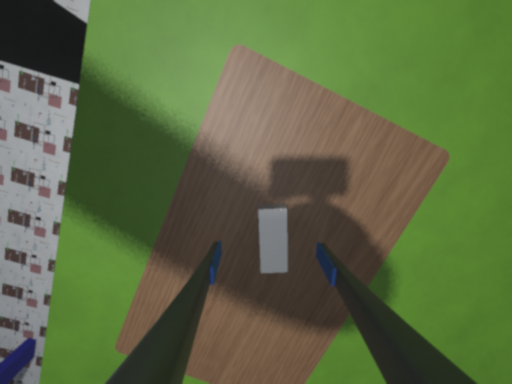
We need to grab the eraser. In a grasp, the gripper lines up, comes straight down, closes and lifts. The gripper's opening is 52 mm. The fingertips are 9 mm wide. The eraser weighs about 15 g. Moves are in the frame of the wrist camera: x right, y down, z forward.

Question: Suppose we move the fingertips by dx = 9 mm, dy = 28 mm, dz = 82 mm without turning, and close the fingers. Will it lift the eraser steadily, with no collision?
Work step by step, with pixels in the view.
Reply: Open fingertips: [244, 256] and [302, 257]
Their height above the table: 9 mm
Way in: clear.
The fingers overlap it by 4 mm from their tips.
Width at the pads: 24 mm
Once gripped, the pads press on it head-on.
Weight: about 15 g
Center of mass: [272, 238], 18 mm horizontally from the middle of where it's gripped
The pads can hold that.
Answer: Yes.

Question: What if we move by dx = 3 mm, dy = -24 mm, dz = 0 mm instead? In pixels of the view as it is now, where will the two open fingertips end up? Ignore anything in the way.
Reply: [227, 204] and [321, 206]

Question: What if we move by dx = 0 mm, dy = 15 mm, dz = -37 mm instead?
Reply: [207, 309] and [340, 310]
